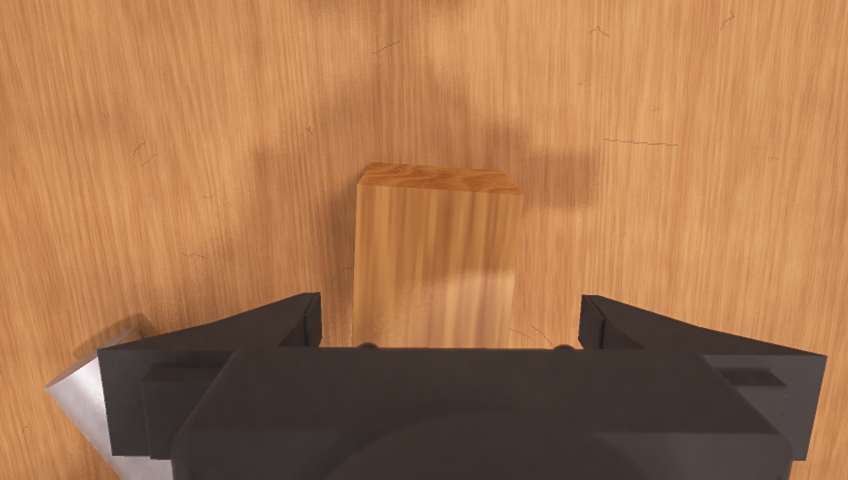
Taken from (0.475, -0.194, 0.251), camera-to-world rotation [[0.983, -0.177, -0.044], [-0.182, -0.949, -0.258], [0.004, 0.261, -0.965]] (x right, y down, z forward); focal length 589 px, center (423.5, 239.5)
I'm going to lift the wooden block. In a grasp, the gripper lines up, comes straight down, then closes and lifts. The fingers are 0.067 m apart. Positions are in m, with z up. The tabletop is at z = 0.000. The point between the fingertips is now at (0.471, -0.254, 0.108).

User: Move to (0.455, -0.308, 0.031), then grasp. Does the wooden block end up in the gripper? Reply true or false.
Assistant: false

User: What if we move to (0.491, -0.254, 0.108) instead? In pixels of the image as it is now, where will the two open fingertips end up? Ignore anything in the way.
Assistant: (395, 301) and (655, 304)

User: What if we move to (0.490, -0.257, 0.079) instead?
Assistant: (400, 278) and (617, 280)

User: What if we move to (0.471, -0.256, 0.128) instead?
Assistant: (310, 359) and (603, 362)

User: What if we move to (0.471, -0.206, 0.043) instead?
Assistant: (321, 116) and (515, 118)
